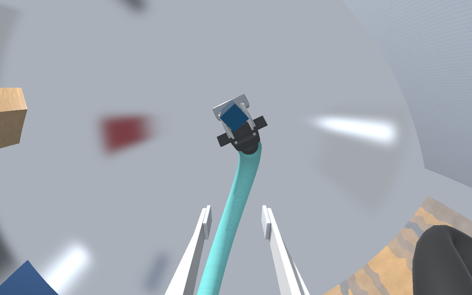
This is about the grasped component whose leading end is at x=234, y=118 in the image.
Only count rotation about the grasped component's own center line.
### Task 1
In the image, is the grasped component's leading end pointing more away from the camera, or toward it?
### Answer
toward

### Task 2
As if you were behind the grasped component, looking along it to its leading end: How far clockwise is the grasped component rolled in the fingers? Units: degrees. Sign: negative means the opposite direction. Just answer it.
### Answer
18
